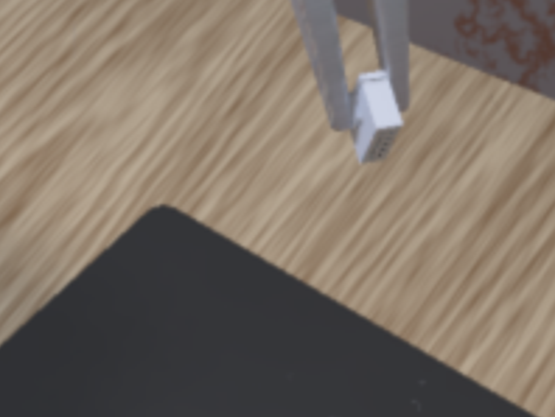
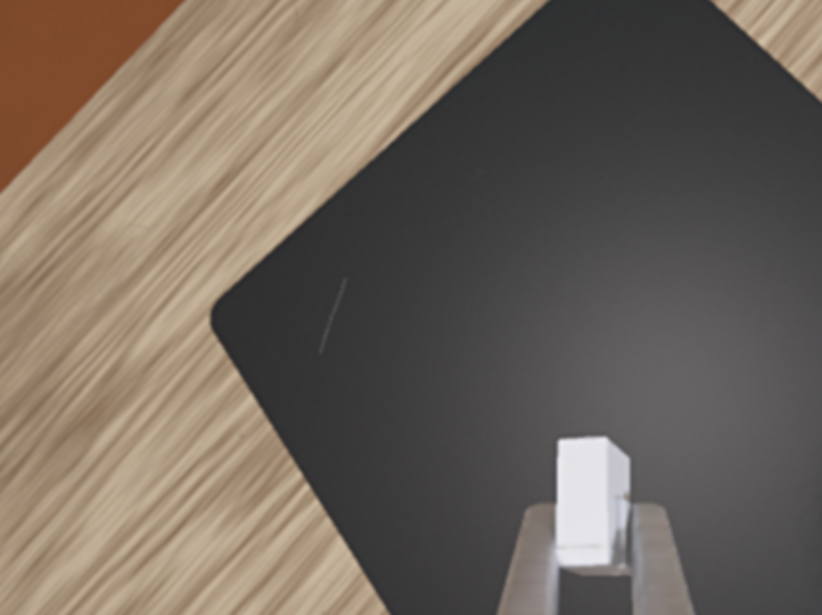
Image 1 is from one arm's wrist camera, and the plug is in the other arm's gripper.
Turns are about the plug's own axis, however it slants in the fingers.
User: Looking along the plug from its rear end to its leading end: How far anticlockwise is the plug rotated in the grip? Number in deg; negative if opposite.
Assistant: 14
